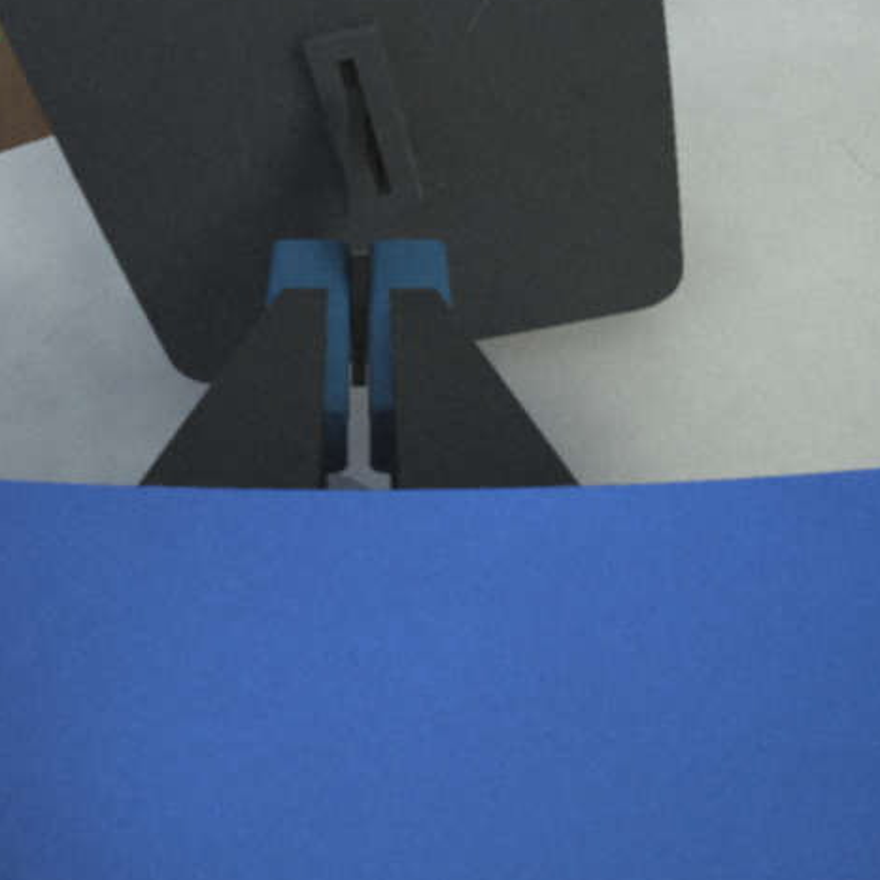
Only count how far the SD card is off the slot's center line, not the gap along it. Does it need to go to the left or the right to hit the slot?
right
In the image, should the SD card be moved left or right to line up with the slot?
Right
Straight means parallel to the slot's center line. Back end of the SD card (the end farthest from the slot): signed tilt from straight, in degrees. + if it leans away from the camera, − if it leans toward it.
5°
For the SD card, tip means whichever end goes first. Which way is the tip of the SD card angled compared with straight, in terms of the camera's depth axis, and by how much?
Toward the camera, 5°
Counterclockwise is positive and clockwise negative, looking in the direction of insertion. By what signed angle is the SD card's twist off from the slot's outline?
-14°
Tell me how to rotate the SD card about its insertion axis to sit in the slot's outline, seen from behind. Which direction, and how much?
Counterclockwise, 14 degrees
